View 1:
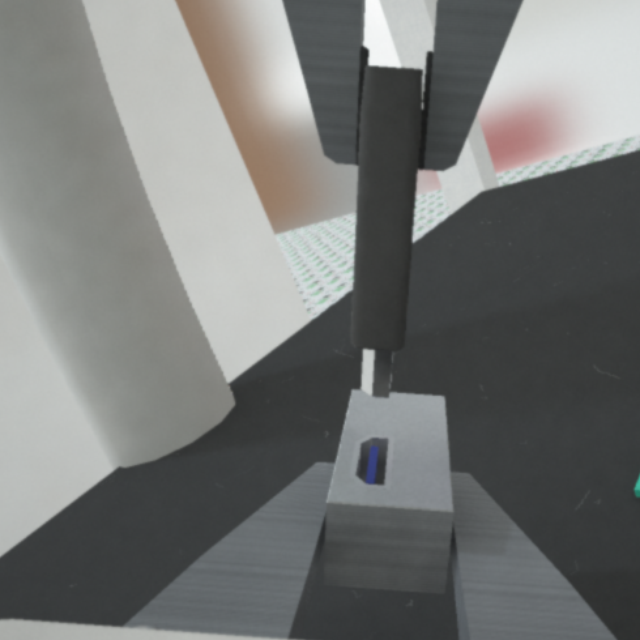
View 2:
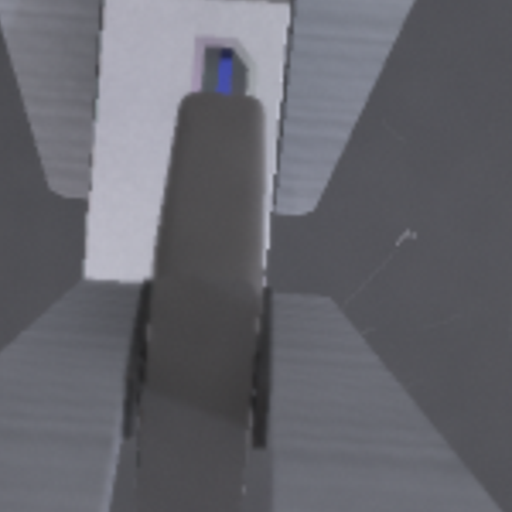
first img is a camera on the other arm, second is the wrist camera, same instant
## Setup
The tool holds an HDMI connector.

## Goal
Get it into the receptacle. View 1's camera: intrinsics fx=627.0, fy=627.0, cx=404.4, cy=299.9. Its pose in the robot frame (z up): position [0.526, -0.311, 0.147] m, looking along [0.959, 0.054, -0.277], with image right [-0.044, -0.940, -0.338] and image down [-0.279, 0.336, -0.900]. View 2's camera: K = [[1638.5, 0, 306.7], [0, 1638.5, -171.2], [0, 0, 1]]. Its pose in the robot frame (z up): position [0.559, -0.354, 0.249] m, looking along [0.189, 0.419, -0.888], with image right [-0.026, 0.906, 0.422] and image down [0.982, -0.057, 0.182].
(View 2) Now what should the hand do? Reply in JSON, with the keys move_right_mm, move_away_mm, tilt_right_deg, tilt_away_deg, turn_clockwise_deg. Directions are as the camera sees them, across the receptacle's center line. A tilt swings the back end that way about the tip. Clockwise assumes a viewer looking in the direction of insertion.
{"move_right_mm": 0.0, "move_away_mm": 0.0, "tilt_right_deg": 0, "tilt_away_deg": 0, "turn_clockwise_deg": 0}
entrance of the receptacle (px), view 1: (372, 459)
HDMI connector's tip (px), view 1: (377, 378)
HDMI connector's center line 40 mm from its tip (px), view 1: (392, 127)
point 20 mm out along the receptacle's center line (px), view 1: (379, 353)
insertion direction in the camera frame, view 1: [-0.07, 0.95, 0.32]
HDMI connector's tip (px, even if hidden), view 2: (217, 162)
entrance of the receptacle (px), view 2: (221, 112)
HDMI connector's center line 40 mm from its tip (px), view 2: (201, 350)
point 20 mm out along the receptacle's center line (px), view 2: (216, 178)
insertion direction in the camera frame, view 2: [-0.02, -0.15, 0.99]
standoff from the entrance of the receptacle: 15 mm
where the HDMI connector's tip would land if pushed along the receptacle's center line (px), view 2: (221, 112)
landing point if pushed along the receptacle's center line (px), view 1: (372, 459)
